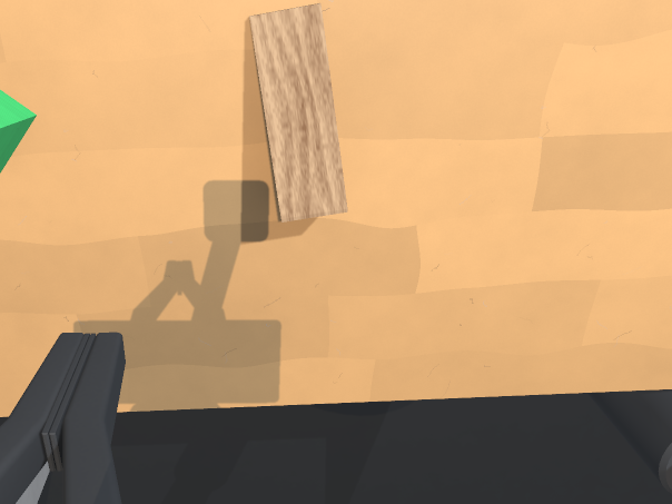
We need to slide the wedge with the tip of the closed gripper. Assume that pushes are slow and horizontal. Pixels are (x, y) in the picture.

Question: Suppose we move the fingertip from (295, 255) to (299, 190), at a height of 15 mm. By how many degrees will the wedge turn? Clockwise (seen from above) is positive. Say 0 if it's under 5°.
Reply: 0
